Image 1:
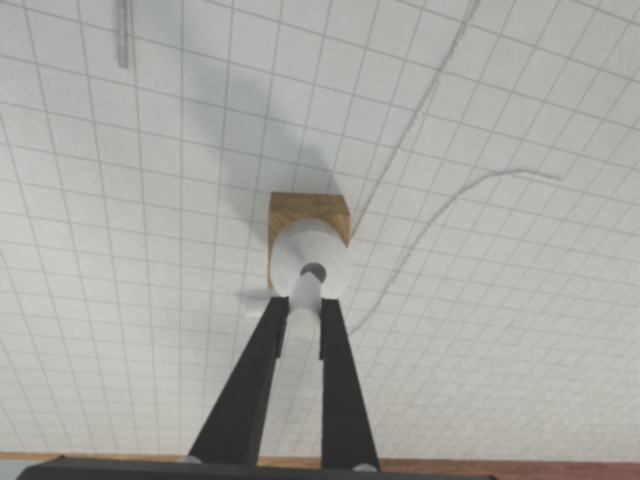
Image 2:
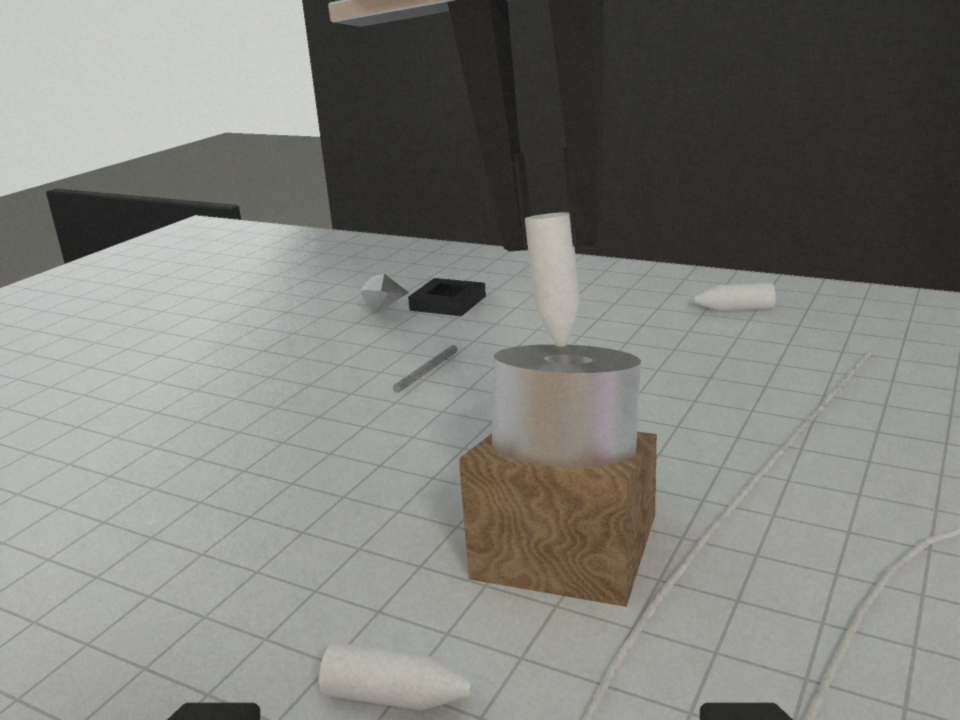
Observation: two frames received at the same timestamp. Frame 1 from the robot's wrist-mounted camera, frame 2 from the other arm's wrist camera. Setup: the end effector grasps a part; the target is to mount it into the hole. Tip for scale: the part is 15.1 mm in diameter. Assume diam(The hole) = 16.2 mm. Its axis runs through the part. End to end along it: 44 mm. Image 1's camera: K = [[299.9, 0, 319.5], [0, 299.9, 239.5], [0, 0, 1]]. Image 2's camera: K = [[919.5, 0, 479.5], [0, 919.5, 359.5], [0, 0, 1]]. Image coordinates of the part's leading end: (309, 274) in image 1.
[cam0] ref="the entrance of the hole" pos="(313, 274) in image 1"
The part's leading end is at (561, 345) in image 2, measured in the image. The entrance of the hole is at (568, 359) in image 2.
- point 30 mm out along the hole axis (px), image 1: (318, 299)
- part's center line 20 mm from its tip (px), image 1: (306, 293)
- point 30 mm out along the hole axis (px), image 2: (571, 270)
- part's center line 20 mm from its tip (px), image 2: (555, 287)
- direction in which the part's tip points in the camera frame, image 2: [0.12, 0.96, 0.24]
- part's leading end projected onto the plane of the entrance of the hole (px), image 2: (561, 357)
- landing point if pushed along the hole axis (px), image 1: (308, 271)

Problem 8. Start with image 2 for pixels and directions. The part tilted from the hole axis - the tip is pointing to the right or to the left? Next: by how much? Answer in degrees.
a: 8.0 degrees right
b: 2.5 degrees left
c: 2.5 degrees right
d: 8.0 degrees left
a

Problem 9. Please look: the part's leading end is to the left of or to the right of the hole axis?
left

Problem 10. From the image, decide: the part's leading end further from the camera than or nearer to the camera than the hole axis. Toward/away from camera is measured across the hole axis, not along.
further

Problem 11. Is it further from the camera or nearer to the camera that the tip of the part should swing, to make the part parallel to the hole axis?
nearer

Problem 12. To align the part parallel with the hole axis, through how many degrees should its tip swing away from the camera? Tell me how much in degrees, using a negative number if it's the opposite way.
-3.4

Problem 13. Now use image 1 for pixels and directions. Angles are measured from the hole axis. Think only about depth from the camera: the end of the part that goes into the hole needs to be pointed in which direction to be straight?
Away from the camera

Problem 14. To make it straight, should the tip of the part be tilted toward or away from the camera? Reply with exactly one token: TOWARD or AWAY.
AWAY
